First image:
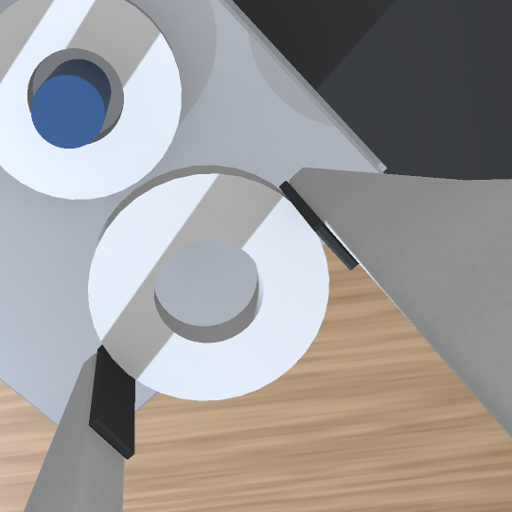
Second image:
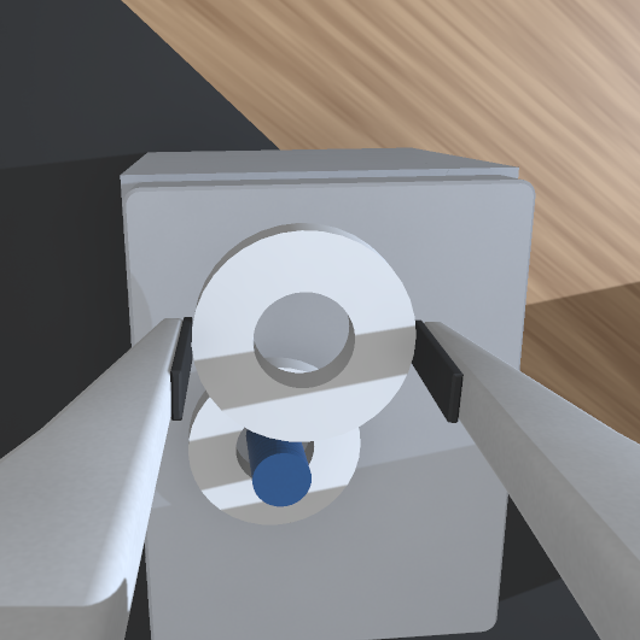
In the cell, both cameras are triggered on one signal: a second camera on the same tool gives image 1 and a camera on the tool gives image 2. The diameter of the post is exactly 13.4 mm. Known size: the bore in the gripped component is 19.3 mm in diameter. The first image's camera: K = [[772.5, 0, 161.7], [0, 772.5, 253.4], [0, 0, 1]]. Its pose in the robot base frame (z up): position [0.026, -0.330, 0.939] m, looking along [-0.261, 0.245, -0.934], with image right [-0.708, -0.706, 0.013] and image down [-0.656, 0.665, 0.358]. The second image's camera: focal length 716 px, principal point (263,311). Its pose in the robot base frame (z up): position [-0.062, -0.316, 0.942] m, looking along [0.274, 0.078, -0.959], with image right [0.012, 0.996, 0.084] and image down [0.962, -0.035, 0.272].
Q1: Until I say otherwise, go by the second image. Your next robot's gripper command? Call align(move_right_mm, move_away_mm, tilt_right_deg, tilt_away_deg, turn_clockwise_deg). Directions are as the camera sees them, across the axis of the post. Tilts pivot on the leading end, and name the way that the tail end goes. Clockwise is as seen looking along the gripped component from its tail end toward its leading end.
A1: align(-13.1, 36.0, 3, -1, 0)
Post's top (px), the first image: (67,112)
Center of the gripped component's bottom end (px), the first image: (205,278)
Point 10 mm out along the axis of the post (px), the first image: (61,123)
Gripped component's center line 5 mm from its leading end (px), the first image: (207,287)
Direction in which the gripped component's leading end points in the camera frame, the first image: [-0.03, -0.30, 0.95]
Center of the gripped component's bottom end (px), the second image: (300,328)
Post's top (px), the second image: (282,480)
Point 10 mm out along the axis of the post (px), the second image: (287,503)
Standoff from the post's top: 8.3 mm
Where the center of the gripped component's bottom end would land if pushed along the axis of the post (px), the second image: (295,316)
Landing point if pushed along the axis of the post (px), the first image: (202,261)
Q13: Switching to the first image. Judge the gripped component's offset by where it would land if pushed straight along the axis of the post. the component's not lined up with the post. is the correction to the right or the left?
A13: to the left
